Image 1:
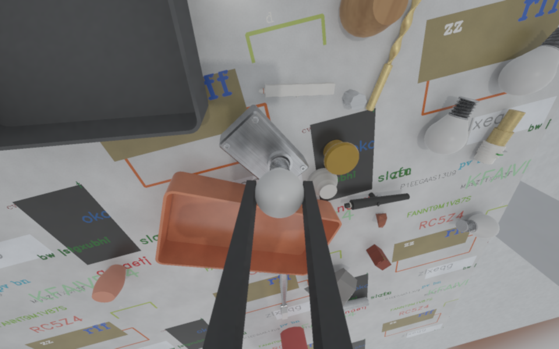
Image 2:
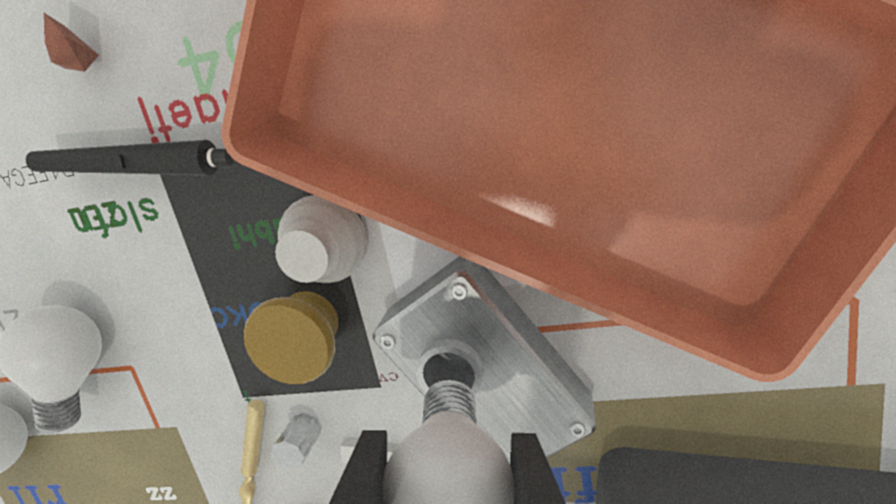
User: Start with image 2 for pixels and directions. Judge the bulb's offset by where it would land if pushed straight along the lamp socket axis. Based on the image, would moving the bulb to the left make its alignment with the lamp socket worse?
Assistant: No

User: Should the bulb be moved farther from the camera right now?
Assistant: No

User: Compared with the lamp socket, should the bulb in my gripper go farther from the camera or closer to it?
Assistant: It should go closer to the camera.

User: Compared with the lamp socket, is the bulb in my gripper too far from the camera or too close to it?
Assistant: It's too far from the camera.

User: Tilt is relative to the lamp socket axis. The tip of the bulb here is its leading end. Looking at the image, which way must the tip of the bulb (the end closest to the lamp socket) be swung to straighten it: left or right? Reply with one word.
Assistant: right

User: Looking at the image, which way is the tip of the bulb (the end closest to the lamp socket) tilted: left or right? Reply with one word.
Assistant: left

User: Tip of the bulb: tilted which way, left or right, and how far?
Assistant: 9.1° to the left
